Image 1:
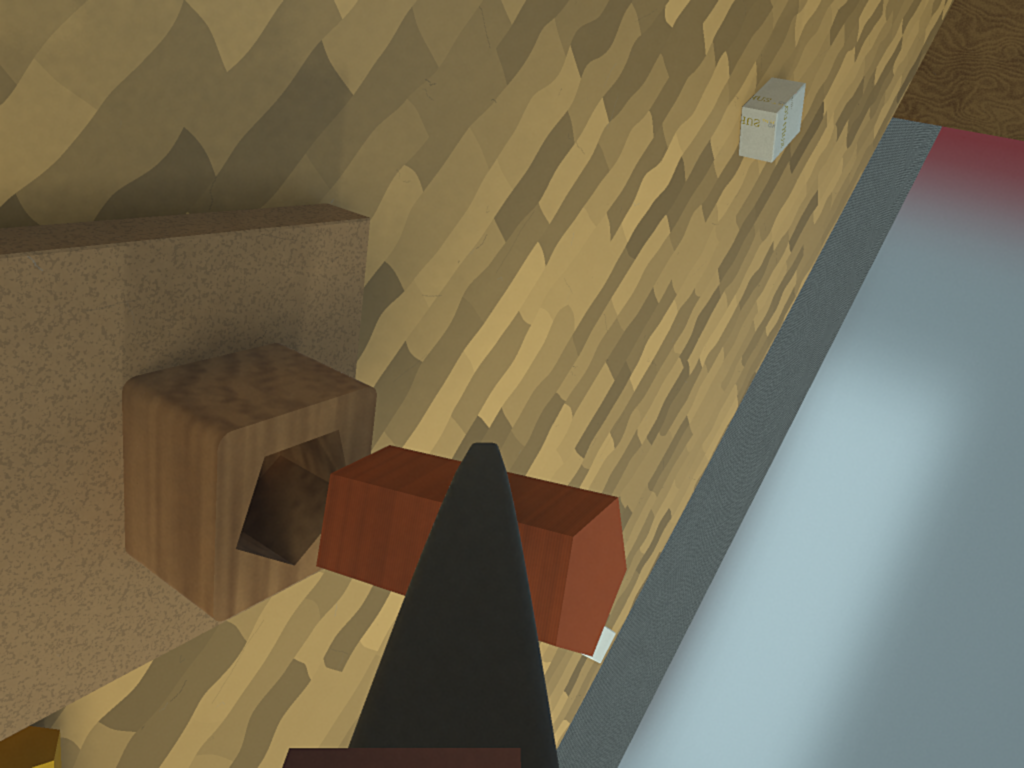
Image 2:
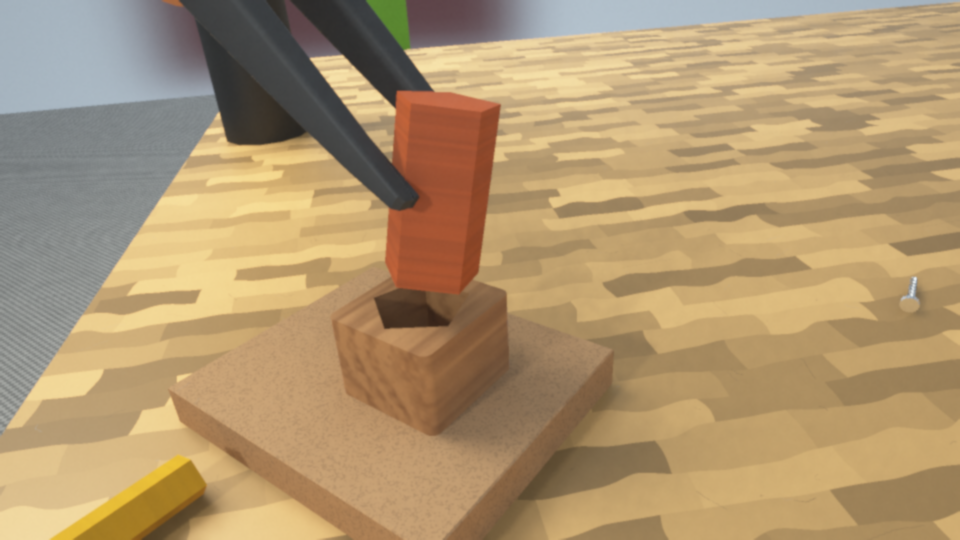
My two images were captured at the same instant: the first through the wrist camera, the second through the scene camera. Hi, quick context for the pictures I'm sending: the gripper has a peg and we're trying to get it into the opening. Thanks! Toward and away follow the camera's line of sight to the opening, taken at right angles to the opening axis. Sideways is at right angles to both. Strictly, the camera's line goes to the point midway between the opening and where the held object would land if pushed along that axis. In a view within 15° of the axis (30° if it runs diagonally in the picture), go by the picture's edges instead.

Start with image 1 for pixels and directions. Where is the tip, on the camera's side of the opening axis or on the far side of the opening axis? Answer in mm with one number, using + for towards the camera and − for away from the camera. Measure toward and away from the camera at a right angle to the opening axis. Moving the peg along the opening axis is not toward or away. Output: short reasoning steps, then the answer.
Image 1: tip at [364, 515], opening at [299, 499]
Image 2: tip at [430, 273], opening at [420, 304]
Let g be the gap along the axis, d the offset away from image 1's camera, and s the offset downward in image 1
s ≈ -4.1 mm
In image 1 it looks 13.4 mm out along the axis: 0.78 g + 0.62 d + 0.01 s = 13.4
In image 2 it looks 9.2 mm out along the axis: 0.85 g - 0.52 d - 0.04 s = 9.2
Solving: g = 13.5 mm, d = 4.7 mm
Answer: -4.7
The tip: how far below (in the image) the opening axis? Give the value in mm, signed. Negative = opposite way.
-4.1
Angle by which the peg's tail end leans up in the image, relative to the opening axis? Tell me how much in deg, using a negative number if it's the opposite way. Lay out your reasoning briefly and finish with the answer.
Tip at [364, 515]
50 mm back along its center line: [574, 574]
If it were straight, that would be at [558, 627]
The difference has a component of 53.1 px up in the image
At about 5.51 px/mm, that's 53.1 / 5.51 = 9.6 mm
Its tail end leans asin(9.6 / 50) = 11° that way, so its tip points down in the image
Answer: 11
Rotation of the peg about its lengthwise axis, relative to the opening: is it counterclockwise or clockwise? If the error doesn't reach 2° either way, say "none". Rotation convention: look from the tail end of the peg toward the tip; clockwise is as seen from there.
none
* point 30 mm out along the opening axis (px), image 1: [402, 561]
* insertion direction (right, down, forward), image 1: [-0.80, -0.34, 0.49]
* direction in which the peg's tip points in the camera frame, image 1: [-0.86, -0.14, 0.49]
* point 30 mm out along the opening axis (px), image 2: [410, 221]
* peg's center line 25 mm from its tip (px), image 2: [438, 198]
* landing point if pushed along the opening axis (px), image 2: [434, 309]
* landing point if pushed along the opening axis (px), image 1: [321, 490]
